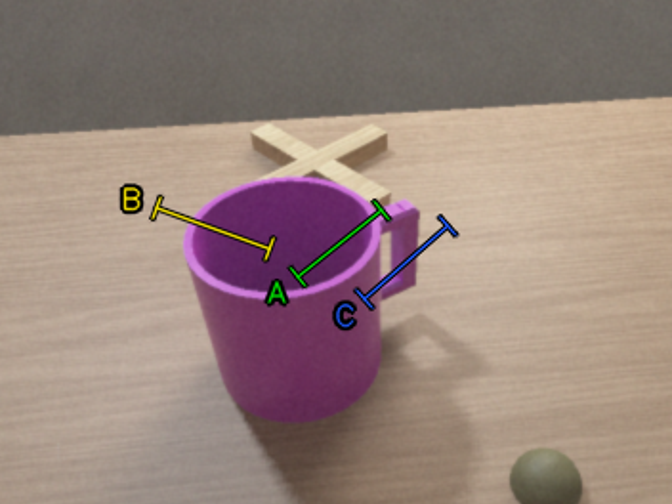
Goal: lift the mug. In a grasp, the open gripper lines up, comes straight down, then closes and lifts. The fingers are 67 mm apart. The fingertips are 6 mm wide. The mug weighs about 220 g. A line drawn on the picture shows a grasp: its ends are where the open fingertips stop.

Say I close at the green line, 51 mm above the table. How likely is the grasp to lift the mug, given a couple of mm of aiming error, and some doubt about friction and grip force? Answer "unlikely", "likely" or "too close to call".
likely
